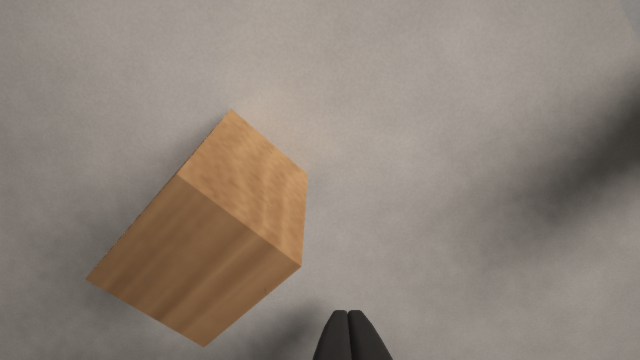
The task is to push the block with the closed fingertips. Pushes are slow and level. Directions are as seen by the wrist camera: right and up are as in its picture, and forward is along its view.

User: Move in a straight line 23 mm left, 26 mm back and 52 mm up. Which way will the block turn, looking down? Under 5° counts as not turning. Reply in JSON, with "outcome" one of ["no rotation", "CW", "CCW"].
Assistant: {"outcome": "CCW"}

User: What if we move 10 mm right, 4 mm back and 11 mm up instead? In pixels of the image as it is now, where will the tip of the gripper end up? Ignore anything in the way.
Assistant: (376, 300)
